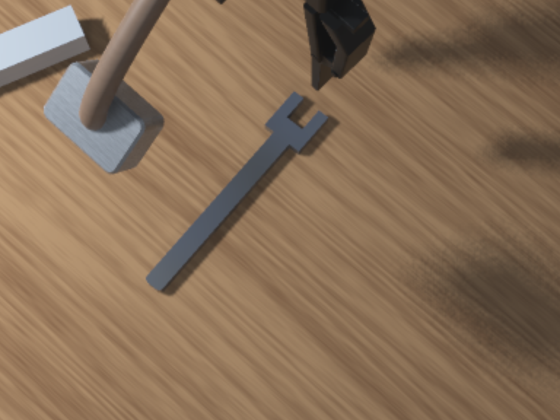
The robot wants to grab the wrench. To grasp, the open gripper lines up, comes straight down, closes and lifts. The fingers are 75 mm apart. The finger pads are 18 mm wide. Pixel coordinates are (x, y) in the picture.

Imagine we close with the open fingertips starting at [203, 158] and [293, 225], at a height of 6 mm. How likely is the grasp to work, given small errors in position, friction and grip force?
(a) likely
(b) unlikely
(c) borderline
c
